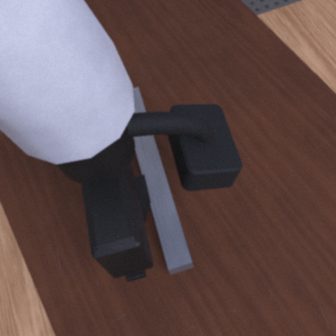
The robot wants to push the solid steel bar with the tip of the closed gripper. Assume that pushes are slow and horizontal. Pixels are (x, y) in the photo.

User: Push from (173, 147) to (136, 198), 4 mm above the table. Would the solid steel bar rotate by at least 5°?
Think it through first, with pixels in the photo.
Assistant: In the photo, it goes mostly down.
The center of mass is at (152, 170).
The push's line passes through the center of mass.
Pushing down, through the center of mass, slides it with almost no turn.
Answer: No
